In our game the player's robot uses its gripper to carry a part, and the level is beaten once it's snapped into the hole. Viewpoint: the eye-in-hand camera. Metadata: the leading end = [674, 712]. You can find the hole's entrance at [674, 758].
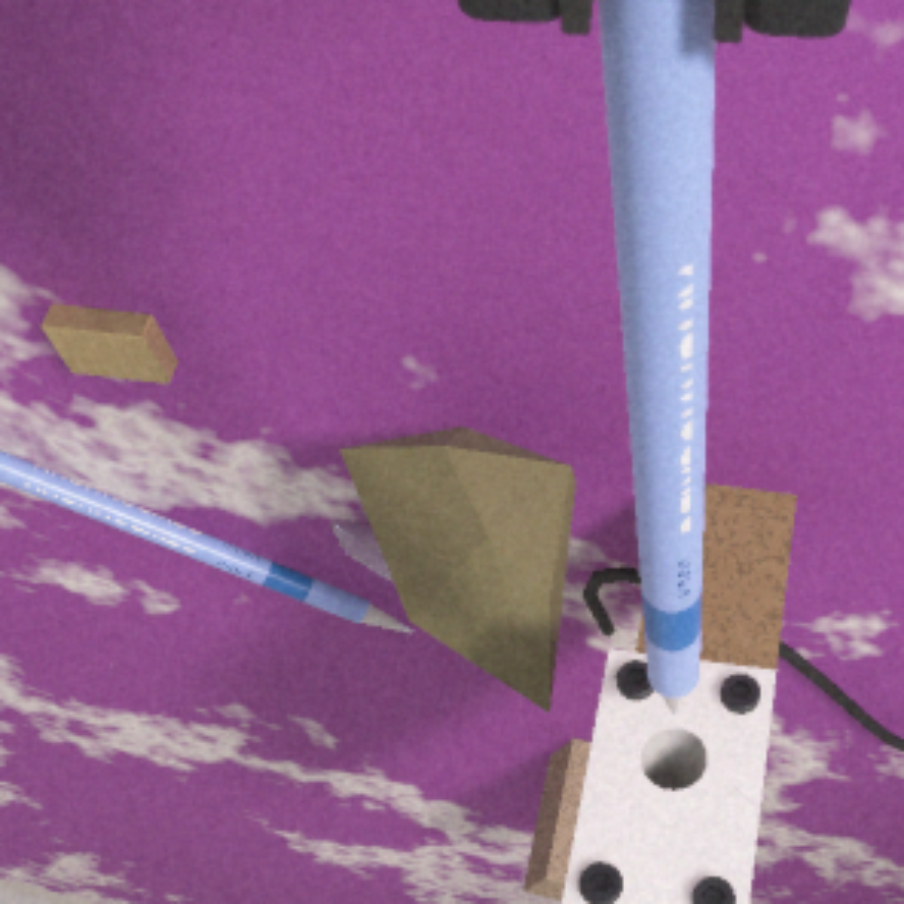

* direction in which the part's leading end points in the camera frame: [-0.04, 0.40, 0.91]

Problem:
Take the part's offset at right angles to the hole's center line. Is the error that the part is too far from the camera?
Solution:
Yes

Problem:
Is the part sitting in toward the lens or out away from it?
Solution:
out
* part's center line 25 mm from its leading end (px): [673, 647]

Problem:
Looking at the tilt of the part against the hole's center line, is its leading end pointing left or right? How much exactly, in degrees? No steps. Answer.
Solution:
1° right
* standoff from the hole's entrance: 14.0 mm
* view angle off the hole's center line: 22°

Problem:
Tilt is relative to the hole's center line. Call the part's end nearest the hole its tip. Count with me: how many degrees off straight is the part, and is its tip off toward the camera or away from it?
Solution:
4 degrees, away from the camera.

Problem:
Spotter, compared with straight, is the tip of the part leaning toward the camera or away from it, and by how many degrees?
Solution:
Away from the camera, 4°
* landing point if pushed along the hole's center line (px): [674, 747]
